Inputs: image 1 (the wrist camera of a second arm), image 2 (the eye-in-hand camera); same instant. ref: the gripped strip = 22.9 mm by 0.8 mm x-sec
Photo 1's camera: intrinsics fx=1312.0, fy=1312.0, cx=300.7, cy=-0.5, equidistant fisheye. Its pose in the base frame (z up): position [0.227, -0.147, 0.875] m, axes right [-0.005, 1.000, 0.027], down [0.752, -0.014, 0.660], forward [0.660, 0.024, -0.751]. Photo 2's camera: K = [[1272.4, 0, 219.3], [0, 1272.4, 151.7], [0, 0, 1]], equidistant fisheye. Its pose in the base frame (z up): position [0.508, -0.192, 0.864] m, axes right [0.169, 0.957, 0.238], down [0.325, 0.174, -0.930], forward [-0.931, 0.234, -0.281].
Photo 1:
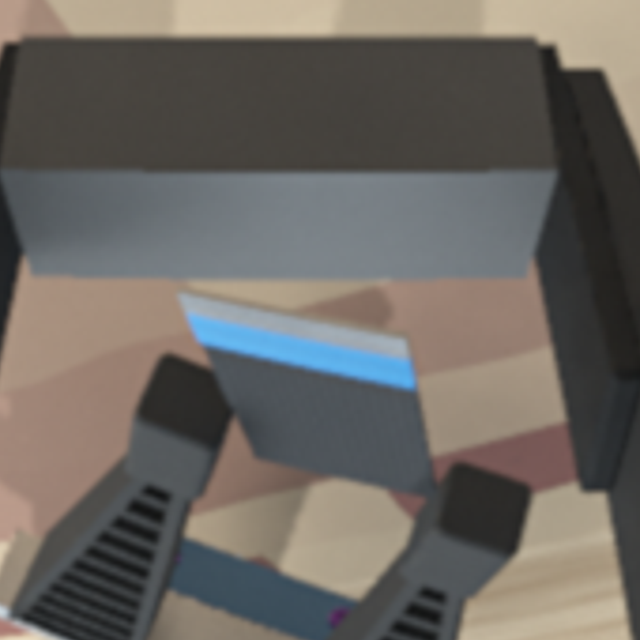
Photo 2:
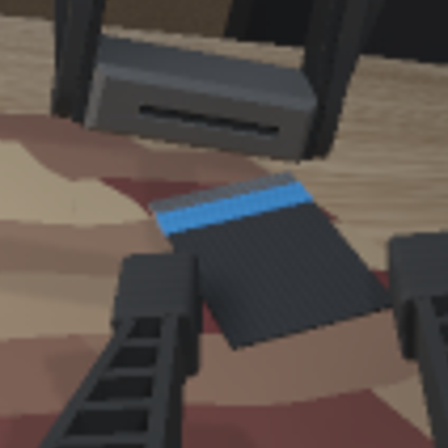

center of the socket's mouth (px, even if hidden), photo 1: [295, 220]
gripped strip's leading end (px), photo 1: [289, 312]
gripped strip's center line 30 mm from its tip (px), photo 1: [333, 444]
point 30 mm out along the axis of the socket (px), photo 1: [293, 381]
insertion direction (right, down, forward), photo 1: [0.01, -0.67, -0.74]
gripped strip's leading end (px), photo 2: [220, 188]
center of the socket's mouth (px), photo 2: [209, 121]
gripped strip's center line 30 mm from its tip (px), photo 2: [289, 287]
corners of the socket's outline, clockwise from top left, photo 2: [141, 105], [279, 128], [276, 138], [138, 115]
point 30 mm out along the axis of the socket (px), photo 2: [236, 206]
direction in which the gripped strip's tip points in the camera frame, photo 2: [-0.31, -0.42, 0.86]
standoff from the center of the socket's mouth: 20.0 mm
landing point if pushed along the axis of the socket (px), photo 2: [203, 134]
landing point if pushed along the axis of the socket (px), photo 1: [289, 195]
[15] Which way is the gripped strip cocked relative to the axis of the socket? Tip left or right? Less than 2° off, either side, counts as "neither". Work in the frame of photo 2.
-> left
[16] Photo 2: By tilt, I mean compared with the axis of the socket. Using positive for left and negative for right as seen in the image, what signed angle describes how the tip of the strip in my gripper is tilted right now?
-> 10°
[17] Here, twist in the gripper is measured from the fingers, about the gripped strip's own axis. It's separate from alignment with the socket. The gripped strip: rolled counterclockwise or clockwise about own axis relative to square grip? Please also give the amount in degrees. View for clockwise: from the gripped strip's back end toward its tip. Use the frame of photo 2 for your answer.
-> clockwise, 1°
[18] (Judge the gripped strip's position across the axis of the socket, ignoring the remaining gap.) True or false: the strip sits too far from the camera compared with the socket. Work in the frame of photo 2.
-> True
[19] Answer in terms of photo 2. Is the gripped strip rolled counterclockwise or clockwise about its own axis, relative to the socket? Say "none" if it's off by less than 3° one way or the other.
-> counterclockwise
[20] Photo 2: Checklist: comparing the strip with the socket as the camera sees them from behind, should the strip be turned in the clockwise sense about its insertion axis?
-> Yes
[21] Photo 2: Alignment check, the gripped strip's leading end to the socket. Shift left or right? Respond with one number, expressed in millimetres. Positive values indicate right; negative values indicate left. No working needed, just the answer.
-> +1.6
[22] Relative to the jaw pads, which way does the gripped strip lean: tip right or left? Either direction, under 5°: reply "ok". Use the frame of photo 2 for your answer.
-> left
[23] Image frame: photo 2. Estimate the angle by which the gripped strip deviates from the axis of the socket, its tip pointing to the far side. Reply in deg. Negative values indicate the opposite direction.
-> -3
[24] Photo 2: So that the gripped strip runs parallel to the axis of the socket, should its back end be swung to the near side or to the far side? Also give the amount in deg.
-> near side, 3°
